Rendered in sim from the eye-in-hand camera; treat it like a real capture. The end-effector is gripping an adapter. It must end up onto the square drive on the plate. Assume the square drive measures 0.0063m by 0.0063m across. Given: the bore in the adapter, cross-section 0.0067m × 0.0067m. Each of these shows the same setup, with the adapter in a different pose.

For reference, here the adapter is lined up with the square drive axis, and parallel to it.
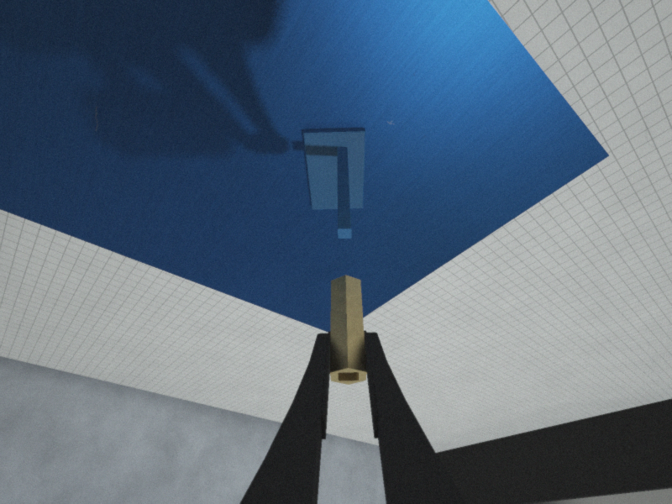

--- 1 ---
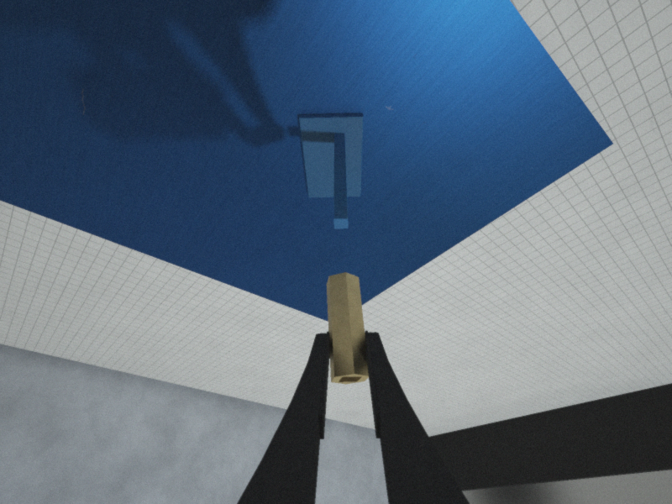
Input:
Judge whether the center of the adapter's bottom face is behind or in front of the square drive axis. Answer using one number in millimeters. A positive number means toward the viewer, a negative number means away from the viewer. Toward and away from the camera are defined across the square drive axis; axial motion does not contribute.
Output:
-1.2
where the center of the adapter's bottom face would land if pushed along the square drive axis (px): (341, 225)

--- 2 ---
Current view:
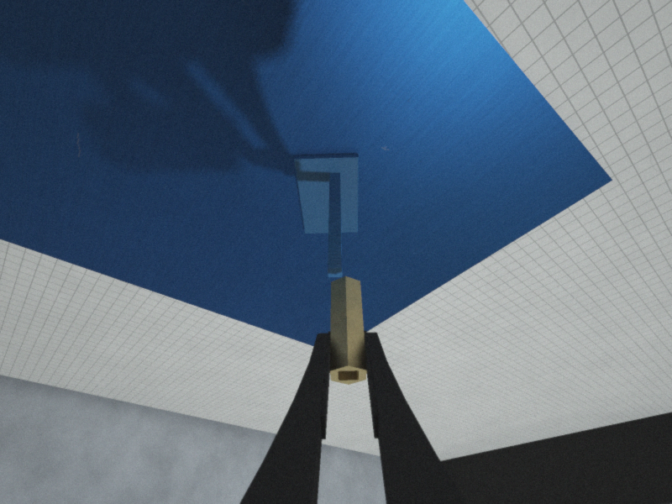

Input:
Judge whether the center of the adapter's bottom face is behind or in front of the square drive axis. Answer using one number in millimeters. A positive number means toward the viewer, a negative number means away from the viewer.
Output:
+5.4
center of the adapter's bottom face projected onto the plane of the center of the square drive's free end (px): (345, 264)

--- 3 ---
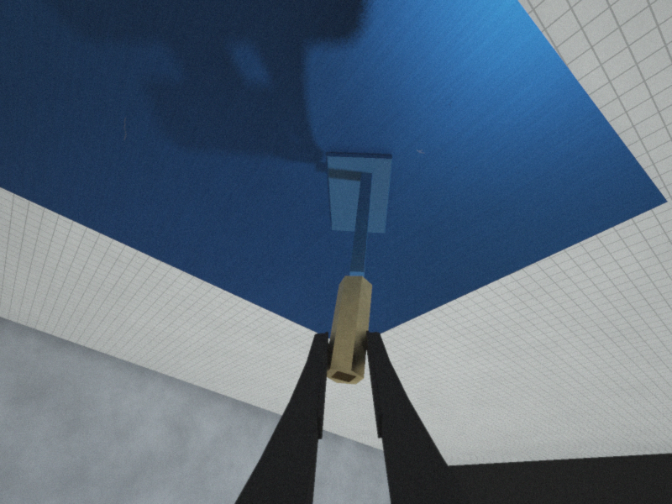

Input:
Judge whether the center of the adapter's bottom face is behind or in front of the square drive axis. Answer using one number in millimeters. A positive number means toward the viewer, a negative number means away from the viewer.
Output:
+8.2
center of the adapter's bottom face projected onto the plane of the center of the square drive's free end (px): (357, 264)

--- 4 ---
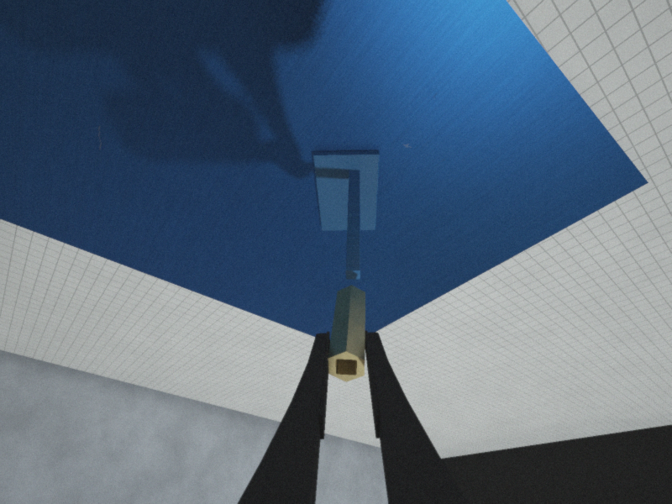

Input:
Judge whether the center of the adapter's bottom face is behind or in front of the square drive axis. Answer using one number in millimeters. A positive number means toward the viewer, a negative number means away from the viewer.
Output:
-3.0
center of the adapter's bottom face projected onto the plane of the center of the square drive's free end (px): (351, 278)

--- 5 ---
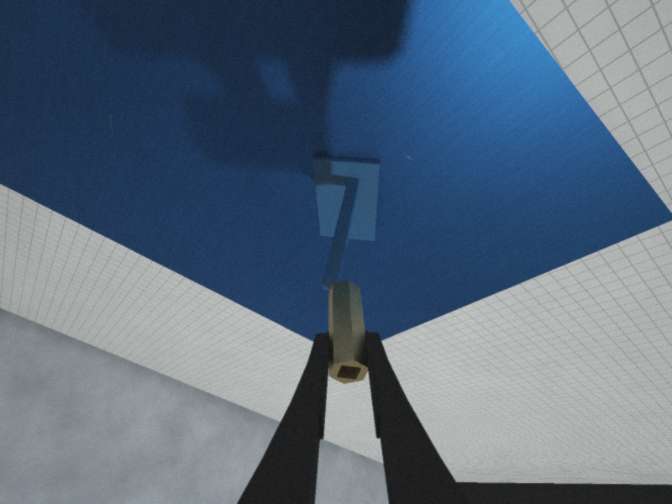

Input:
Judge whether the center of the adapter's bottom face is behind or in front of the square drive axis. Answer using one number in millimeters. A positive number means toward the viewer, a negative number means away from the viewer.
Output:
+0.9
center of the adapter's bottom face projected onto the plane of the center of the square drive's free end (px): (344, 287)

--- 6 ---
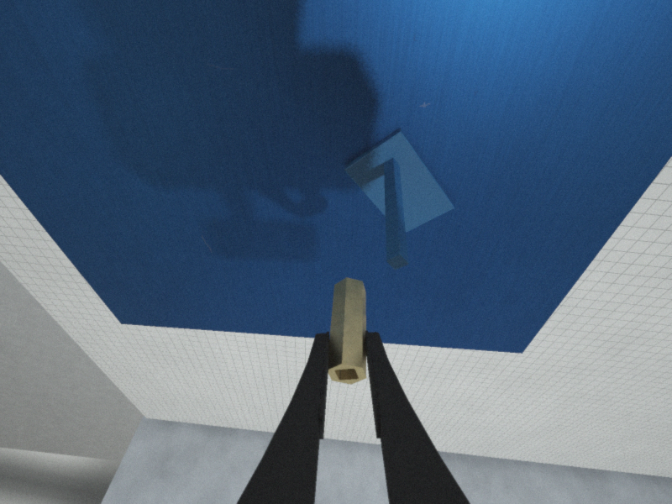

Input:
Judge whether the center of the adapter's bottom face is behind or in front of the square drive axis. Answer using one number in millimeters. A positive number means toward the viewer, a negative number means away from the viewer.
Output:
-13.4
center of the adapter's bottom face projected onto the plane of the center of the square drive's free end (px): (350, 283)

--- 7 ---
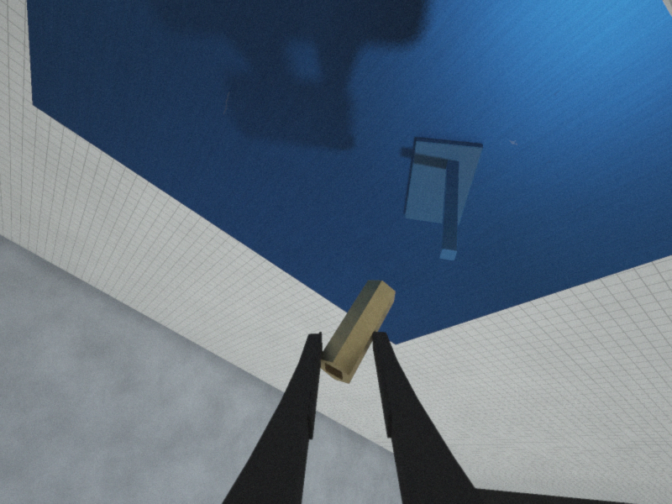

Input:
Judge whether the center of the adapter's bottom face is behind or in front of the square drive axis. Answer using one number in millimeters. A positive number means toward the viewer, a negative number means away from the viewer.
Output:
+3.6
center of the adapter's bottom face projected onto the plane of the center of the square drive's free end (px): (391, 242)
